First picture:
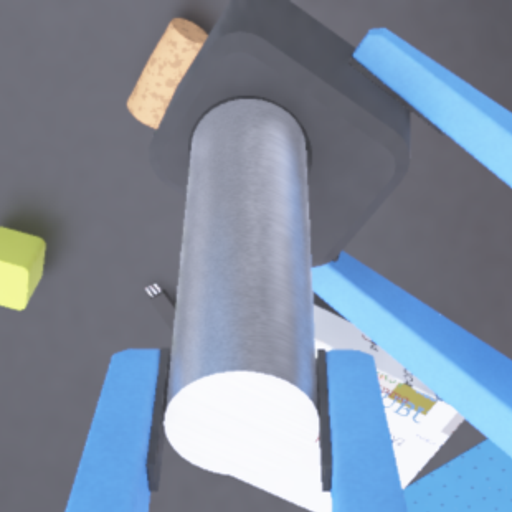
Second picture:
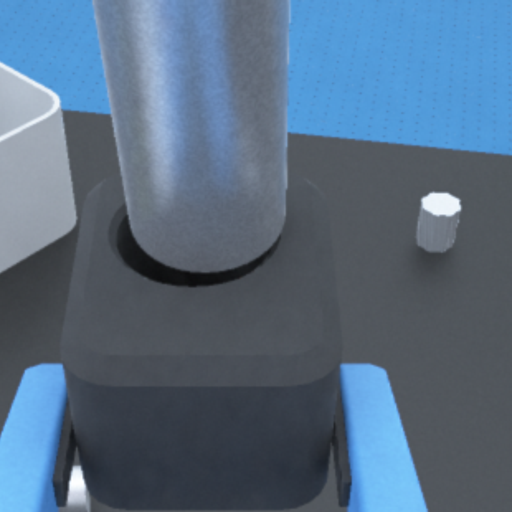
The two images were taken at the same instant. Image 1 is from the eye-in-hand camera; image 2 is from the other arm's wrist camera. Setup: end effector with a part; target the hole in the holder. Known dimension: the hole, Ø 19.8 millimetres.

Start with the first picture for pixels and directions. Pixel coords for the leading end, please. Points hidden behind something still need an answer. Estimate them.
(248, 150)

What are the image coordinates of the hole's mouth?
(249, 155)

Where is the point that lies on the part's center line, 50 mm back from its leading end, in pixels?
(243, 355)

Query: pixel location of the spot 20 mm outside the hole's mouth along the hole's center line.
(233, 212)

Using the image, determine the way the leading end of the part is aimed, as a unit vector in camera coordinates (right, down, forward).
[0.00, -0.72, 0.69]

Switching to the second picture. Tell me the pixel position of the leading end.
(207, 212)

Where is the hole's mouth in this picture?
(194, 230)

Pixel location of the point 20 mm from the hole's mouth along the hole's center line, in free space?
(189, 84)

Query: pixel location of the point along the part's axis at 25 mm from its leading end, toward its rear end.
(194, 41)

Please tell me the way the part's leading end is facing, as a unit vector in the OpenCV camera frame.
[0.03, 0.55, 0.83]

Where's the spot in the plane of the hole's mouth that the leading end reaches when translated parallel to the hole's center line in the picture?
(207, 225)

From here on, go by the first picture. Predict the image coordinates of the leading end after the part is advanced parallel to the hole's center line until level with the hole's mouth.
(250, 145)

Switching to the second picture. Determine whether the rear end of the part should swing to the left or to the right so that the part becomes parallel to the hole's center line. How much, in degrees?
right, 2°

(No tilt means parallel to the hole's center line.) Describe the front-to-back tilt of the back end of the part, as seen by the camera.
Leaning toward the camera

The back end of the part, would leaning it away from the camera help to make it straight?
Yes

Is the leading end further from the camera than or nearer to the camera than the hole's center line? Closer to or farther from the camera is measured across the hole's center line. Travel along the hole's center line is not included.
further

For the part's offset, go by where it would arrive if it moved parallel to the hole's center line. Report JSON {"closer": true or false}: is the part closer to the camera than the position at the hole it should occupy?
{"closer": false}

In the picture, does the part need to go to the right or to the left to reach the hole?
It needs to go to the left.

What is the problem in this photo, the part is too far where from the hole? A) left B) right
B
